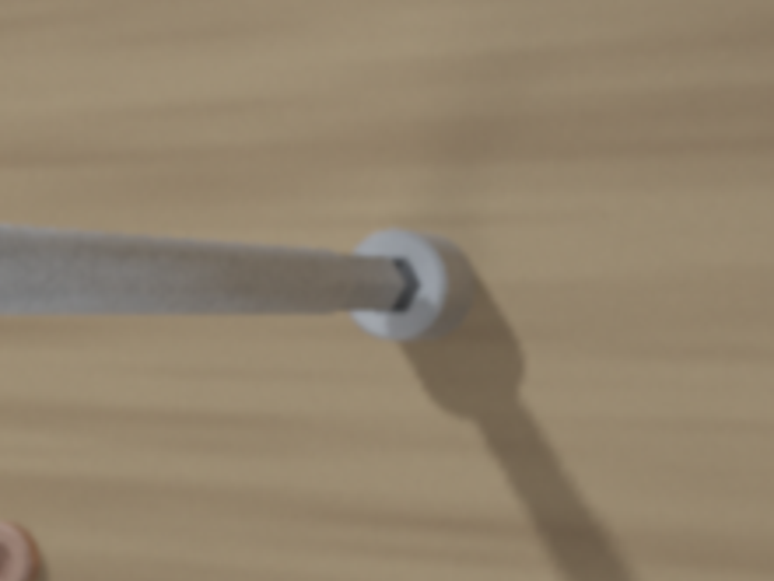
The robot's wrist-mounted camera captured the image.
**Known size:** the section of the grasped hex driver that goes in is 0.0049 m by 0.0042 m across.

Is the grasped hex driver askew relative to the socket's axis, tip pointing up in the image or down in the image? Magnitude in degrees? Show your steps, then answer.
Tip at [376, 284]
30 mm back along its center line: [190, 276]
If it were straight, that would be at [190, 274]
The difference has a component of 2.7 px down in the image
At about 15.74 px/mm, that's 2.7 / 15.74 = 0.2 mm
Its tail end leans asin(0.2 / 30) = 0° that way
Final answer: 0°

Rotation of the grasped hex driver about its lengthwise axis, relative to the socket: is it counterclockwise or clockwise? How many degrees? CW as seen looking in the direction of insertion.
0°

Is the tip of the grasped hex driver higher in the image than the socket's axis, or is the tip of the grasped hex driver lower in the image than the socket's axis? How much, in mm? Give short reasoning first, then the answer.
Tip at [376, 284], socket at [391, 285]
Gap along the axis ≈ 2.7 mm
Pushed straight in, it lands at [390, 285]
Its miss has a component of 0.1 px down in the image
Scale that way ≈ 12.75 px/mm
Offset = 0.1 / 12.75 = 0.0 mm
Final answer: 0.0 mm
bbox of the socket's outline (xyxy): [362, 256, 420, 313]
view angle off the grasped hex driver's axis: 23°
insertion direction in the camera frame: [0.56, 0.00, 0.83]
